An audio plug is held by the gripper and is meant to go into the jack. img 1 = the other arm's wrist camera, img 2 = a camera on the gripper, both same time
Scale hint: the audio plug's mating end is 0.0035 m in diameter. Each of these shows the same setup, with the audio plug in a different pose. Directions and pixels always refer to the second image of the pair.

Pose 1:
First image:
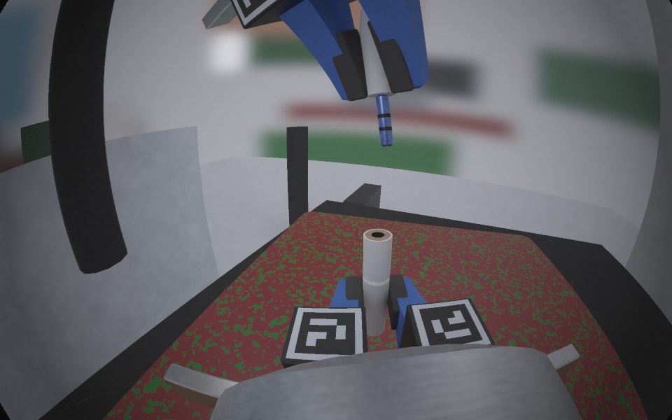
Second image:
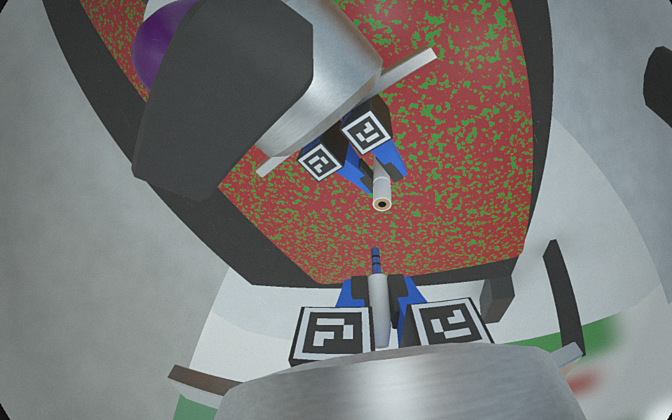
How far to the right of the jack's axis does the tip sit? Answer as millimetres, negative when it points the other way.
-3.0
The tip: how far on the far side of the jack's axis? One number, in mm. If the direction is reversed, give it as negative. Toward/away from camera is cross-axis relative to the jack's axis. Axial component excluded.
-0.9
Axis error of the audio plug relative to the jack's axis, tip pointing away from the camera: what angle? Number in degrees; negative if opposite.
-1
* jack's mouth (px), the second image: (382, 204)
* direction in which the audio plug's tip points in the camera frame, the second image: [0.02, -0.71, 0.71]

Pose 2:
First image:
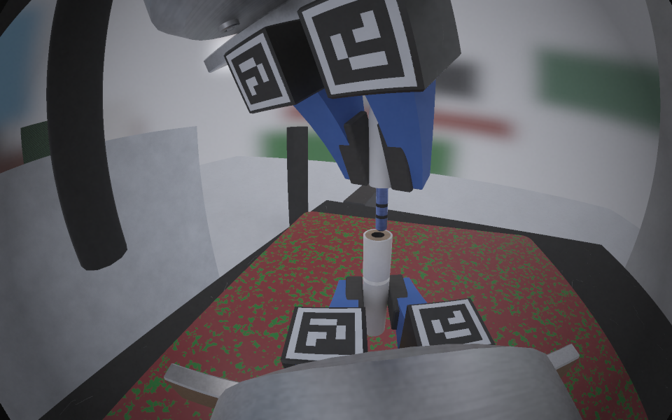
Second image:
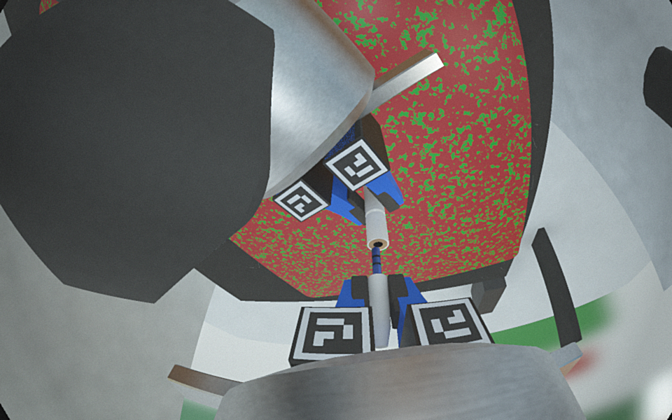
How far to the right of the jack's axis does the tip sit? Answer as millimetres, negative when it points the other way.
-1.2
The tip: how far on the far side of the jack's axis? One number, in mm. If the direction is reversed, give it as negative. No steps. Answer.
-0.4
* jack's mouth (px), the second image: (378, 244)
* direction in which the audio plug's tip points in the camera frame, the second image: [0.04, -0.71, 0.71]

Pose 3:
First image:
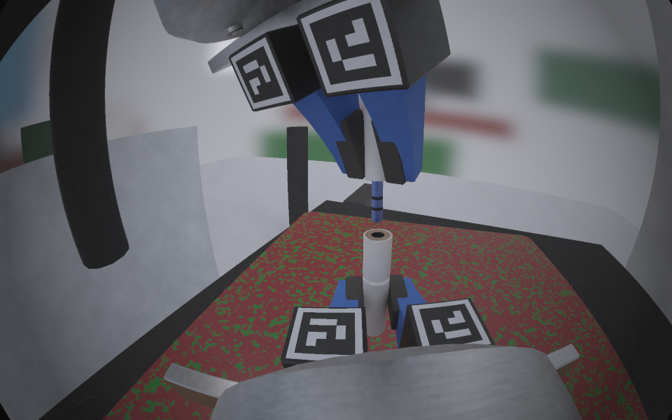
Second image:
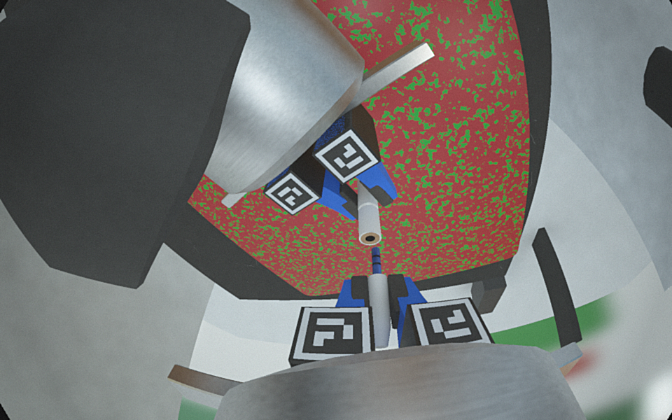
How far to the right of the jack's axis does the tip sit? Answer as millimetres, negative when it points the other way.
1.8
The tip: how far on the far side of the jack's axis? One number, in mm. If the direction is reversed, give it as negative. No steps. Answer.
3.0
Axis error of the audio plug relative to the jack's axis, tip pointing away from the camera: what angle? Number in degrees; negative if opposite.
0
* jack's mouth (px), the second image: (370, 238)
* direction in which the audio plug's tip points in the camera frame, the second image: [0.03, -0.71, 0.71]
